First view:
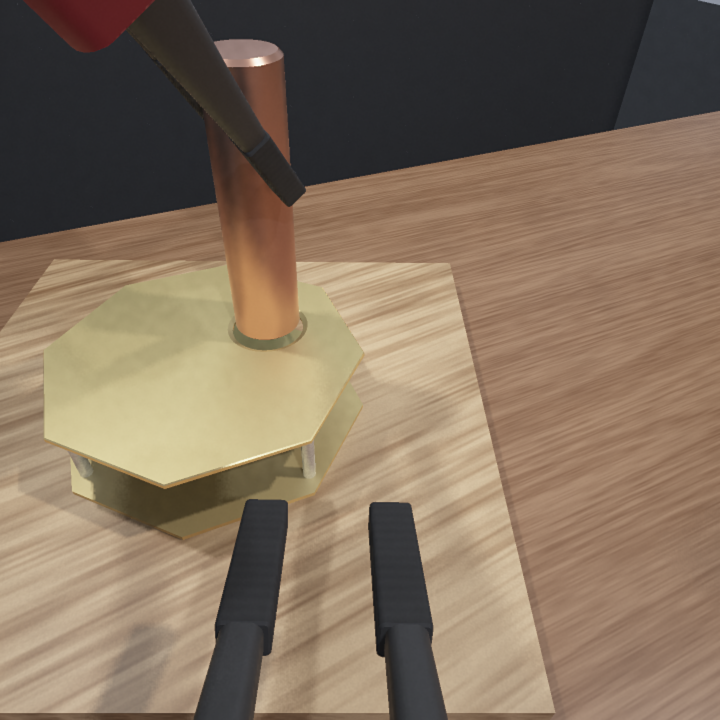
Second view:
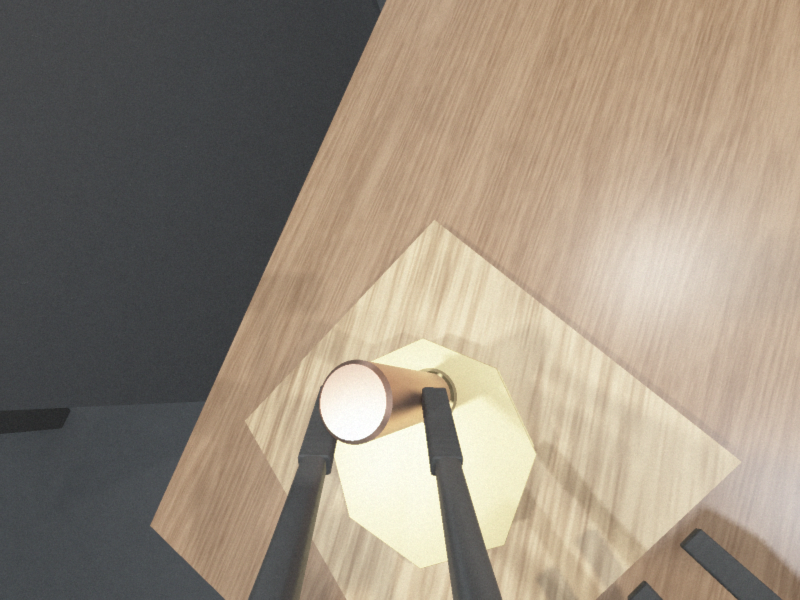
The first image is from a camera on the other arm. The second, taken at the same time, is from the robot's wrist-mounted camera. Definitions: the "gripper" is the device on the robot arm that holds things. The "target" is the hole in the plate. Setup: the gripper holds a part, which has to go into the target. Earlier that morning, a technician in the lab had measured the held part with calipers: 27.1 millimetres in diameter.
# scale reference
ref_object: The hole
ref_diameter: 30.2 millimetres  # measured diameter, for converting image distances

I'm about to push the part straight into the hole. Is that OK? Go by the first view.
Yes. It's lined up and straight, so guide it straight in.
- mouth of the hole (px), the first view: (267, 325)
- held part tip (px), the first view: (268, 322)
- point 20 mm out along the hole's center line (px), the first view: (263, 287)
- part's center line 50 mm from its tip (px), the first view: (256, 216)
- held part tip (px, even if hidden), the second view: (429, 395)
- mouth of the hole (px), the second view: (430, 395)
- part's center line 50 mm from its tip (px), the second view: (404, 396)
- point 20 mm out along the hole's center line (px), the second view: (421, 396)
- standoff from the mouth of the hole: 2 mm
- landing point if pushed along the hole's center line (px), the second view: (430, 395)
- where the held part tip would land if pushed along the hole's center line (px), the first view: (268, 325)
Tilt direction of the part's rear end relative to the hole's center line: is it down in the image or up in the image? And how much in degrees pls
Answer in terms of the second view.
0°
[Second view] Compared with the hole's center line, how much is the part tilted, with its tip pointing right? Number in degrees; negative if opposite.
0
